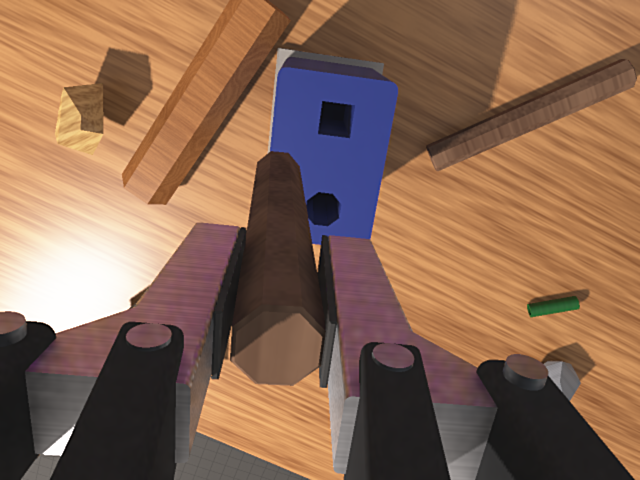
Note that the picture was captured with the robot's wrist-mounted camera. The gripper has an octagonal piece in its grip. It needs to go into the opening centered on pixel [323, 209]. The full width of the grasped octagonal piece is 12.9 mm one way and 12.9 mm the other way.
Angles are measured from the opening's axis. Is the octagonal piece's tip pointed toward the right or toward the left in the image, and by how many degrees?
Toward the left, 2.9°
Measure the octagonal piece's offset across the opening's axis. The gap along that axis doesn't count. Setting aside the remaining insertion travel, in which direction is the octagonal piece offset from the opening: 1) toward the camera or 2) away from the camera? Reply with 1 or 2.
1
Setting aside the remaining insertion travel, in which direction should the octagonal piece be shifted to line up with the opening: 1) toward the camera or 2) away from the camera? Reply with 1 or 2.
2
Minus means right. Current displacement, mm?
15.8 mm
